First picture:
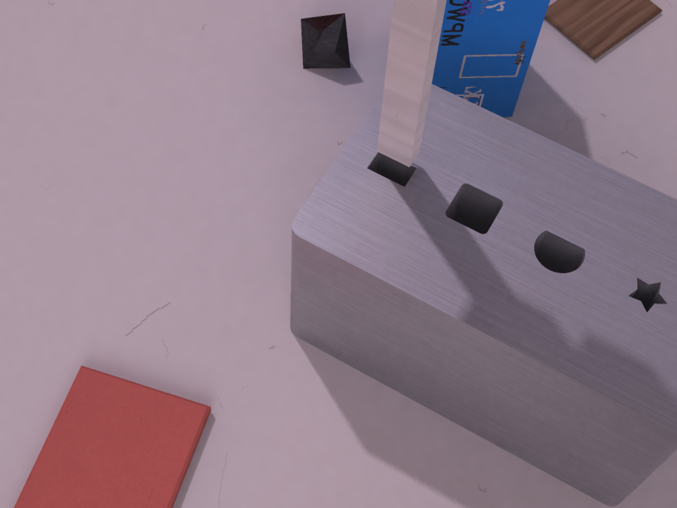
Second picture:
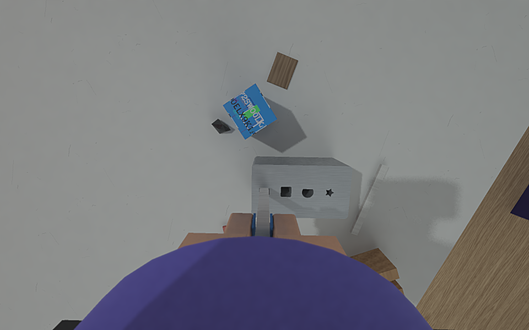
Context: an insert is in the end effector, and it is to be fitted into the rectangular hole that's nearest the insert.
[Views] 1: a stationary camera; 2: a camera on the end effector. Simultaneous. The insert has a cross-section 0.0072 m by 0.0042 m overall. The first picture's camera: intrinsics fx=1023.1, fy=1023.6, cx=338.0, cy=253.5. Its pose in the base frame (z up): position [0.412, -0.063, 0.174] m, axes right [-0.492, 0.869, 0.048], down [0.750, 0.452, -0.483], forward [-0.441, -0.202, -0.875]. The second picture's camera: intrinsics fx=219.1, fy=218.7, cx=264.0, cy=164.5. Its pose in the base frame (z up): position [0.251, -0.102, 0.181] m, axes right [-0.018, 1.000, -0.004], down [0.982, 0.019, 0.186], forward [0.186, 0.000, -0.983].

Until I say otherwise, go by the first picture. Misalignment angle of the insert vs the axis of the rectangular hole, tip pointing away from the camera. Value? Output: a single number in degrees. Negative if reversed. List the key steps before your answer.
If it were straight, the insert would be seen about 35° from end-on
It's seen about 34° from end-on
Its rear end leans 35 - 34 = 1° closer to the camera, so its tip points farther from the camera
Answer: 1

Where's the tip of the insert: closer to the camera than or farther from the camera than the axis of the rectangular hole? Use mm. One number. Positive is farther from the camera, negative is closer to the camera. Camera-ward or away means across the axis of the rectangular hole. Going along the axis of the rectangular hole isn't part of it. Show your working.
The first picture: tip at (398, 151), rectangular hole at (392, 167)
The second picture: tip at (264, 190), rectangular hole at (264, 191)
Let g be the gap along the axis, d the offset away from the first picture's camera, and s the offset to the right in the first picture
s ≈ 0.6 mm
In the first picture it looks 3.3 mm out along the axis: 0.56 g + 0.83 d = 3.3
In the second picture it looks -1.0 mm out along the axis: 0.3 g - 0.9 d - 0.32 s = -1.0
Solving: g = 3.1 mm, d = 1.9 mm
Answer: 1.9

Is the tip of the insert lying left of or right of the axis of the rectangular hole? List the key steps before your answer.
Tip at (398, 151), rectangular hole at (392, 167)
Gap along the axis ≈ 3.1 mm
Pushed straight in, it lands at (396, 160)
Its miss has a component of 3.1 px right
Scale that way ≈ 5.1 px/mm
Offset = 3.1 / 5.1 = 0.6 mm
Answer: right

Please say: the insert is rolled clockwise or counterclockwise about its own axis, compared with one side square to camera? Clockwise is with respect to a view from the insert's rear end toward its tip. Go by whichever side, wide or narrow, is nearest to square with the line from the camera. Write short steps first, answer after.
Across its tip, its midline runs from (381, 143) to (414, 159)
Square to the camera, that would run from (379, 148) to (416, 154)
So it's rolled about 21° clockwise
Answer: clockwise

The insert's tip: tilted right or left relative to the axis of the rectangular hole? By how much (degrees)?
1° right
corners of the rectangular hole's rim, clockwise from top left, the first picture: (380, 149), (416, 167), (404, 186), (367, 168)
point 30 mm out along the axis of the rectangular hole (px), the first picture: (408, 69)
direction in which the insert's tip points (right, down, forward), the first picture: [-0.03, 0.47, 0.88]
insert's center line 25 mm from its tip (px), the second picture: (263, 201)
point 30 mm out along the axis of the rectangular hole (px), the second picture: (264, 204)
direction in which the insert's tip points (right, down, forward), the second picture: [0.01, -0.21, 0.98]
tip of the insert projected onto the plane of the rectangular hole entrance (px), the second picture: (264, 189)
